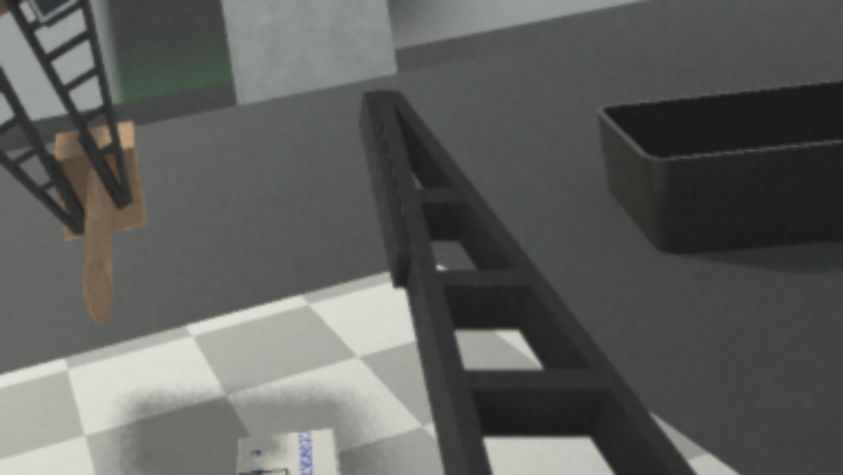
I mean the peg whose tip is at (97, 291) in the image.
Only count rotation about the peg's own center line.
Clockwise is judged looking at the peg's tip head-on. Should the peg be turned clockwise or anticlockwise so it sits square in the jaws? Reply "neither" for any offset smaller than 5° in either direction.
Anticlockwise

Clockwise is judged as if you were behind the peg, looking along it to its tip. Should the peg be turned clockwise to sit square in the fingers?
Yes

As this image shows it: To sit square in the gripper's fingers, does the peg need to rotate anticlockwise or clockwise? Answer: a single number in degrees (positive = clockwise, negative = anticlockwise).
-23

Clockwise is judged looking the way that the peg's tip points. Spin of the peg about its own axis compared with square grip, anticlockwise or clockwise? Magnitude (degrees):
Anticlockwise, 23°
